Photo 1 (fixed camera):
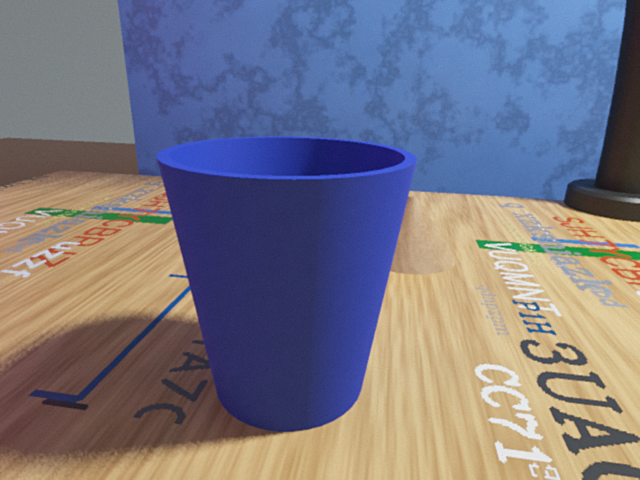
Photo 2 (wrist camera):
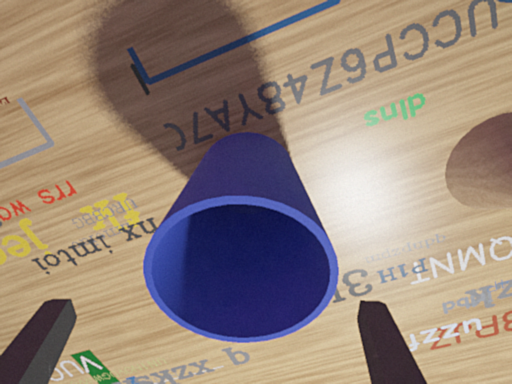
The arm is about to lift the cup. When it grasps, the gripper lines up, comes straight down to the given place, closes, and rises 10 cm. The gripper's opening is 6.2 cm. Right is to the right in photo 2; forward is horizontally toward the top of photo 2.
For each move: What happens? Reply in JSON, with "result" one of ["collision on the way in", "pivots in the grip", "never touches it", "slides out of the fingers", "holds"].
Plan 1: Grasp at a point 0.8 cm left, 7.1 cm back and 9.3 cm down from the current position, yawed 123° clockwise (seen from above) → {"result": "holds"}
